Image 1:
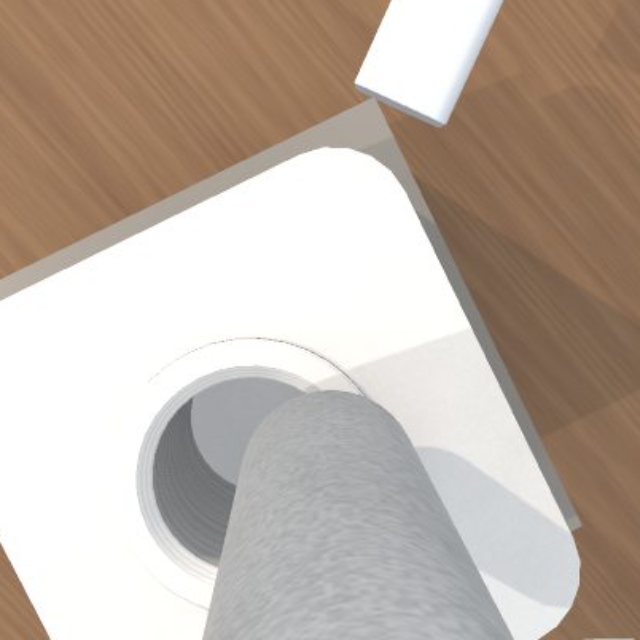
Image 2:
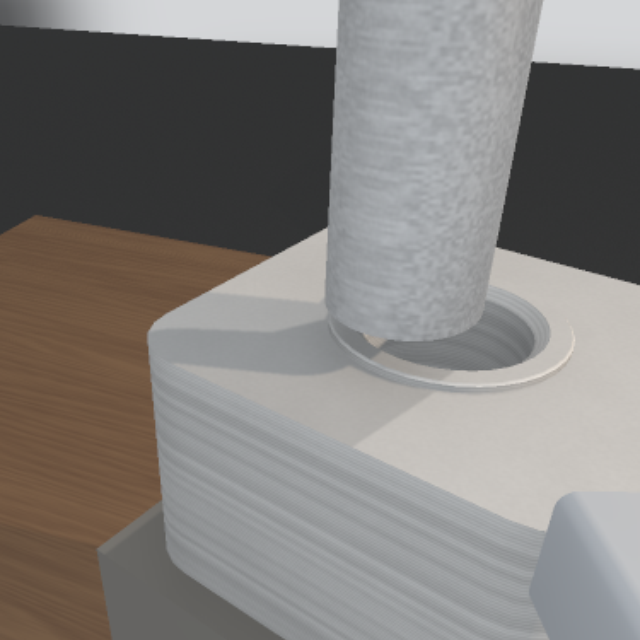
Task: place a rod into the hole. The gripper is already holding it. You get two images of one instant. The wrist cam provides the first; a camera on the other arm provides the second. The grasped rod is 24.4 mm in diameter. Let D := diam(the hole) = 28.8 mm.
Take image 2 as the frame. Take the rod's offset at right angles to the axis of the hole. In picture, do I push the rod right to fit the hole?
Yes
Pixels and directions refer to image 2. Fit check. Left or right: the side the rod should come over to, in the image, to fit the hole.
Right
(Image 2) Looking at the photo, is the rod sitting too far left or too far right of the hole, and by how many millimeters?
Too far left, 7.5 mm
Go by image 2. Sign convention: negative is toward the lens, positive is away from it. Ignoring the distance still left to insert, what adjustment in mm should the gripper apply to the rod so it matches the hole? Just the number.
8.6
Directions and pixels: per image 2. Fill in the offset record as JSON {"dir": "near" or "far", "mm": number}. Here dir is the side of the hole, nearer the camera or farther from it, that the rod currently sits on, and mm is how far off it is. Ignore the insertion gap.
{"dir": "near", "mm": 8.6}
